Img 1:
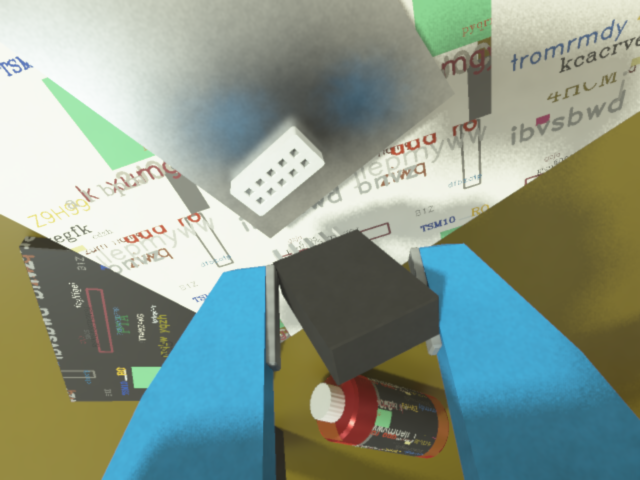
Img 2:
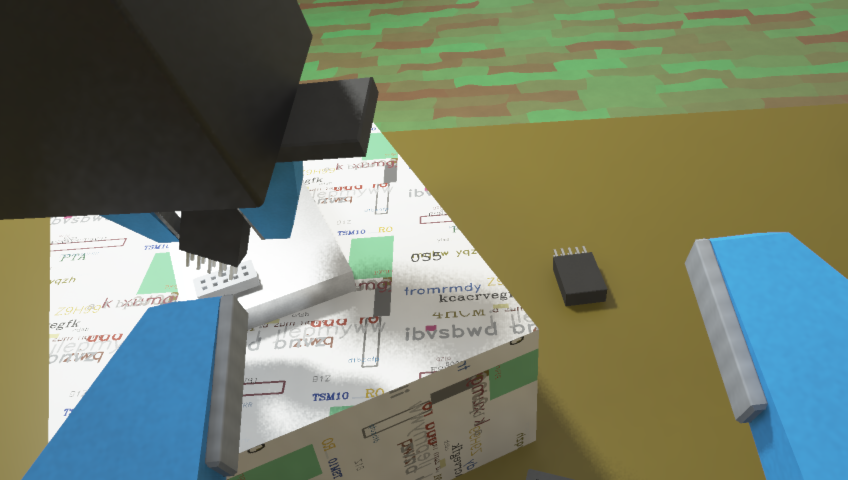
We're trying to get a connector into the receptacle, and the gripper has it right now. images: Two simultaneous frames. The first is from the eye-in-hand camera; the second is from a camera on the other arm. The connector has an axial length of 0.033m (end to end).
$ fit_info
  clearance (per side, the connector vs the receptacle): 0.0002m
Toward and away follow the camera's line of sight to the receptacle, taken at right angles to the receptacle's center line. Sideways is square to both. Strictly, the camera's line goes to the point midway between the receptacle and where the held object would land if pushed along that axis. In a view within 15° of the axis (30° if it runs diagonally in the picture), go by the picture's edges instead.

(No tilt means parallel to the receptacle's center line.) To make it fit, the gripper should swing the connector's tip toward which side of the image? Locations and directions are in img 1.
Right
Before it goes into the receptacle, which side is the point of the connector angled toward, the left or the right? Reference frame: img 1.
It's angled toward the left.
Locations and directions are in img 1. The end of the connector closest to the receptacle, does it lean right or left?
It leans left.
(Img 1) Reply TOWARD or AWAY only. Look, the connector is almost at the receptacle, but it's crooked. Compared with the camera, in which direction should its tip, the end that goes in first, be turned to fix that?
TOWARD
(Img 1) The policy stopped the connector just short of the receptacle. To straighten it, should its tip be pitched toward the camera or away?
Its tip should be pitched toward the camera.
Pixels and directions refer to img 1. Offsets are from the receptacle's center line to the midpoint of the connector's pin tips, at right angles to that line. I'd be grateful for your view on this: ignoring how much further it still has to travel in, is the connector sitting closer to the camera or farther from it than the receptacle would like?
farther
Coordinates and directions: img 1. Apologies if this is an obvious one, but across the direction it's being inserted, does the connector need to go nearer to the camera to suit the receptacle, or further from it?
nearer
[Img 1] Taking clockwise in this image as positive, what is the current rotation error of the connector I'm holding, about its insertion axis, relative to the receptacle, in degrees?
+33°
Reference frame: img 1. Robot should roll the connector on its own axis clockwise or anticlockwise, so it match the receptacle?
anticlockwise
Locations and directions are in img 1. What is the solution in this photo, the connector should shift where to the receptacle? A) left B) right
A
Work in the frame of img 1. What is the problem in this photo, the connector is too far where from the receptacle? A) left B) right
B
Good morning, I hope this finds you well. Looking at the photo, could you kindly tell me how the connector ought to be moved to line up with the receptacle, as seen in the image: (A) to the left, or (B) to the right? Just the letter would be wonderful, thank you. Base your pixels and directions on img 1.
A
